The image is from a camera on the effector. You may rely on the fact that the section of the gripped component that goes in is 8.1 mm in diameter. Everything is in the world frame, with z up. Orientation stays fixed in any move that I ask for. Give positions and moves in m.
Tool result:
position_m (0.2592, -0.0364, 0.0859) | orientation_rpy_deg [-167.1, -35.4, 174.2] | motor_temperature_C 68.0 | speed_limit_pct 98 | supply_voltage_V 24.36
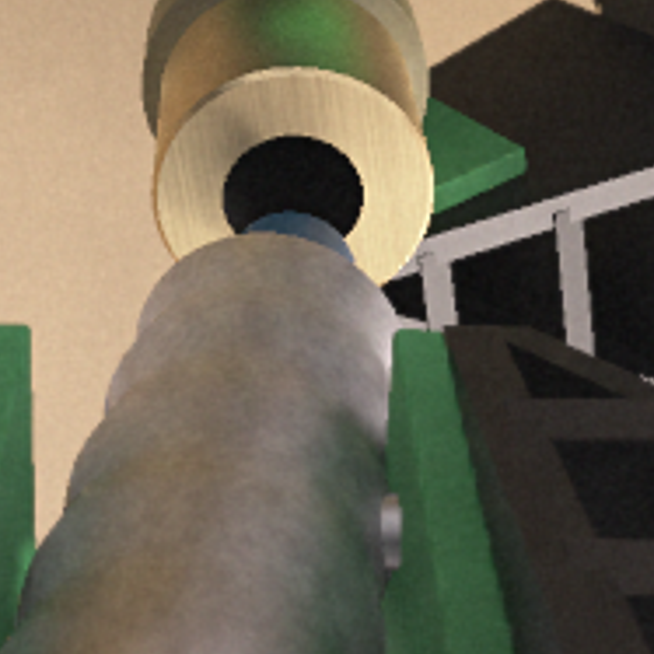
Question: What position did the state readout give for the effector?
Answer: (0.2592, -0.0364, 0.0859)

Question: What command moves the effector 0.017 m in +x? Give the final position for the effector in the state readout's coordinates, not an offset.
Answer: (0.2762, -0.0364, 0.0859)

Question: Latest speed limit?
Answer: 98%
